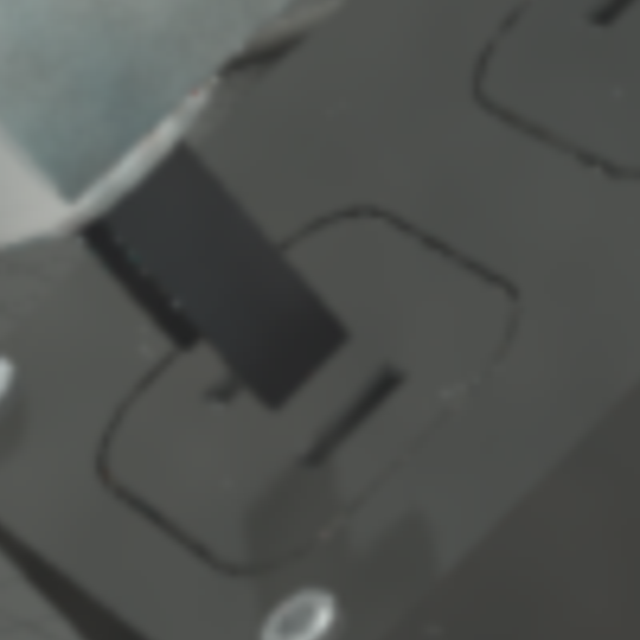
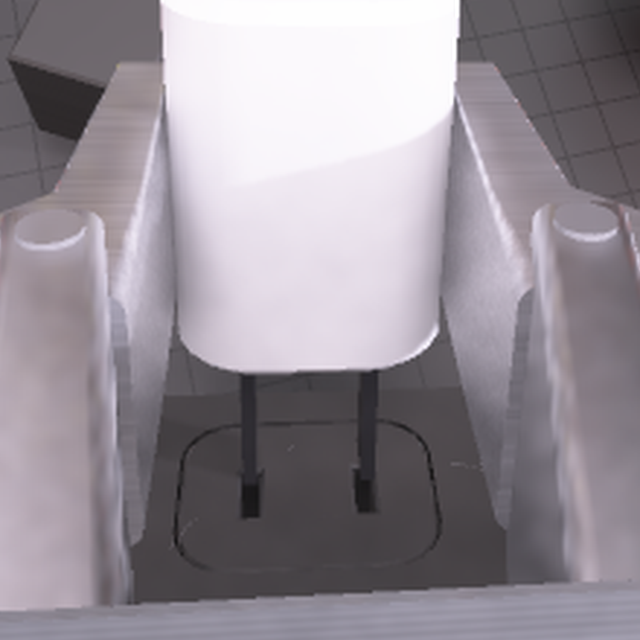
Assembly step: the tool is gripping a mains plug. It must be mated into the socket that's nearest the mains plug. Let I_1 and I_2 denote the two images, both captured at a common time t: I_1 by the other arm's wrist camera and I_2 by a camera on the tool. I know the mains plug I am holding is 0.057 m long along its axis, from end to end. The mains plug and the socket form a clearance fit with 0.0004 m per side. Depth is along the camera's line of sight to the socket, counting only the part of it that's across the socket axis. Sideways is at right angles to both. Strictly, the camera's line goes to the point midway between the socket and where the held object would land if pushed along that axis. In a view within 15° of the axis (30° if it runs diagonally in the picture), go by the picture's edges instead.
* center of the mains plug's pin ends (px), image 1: (265, 344)
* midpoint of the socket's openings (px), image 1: (302, 386)
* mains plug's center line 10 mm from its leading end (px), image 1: (161, 226)
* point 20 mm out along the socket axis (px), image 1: (94, 147)
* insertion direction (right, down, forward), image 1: [0.55, 0.62, 0.55]
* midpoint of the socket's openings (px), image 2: (307, 490)
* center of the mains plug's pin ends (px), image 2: (308, 464)
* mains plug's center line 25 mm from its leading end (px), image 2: (309, 274)
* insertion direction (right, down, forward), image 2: [-0.04, 0.89, 0.44]
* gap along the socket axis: 3.6 mm
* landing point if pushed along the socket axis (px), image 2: (308, 489)
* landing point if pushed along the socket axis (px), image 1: (302, 386)
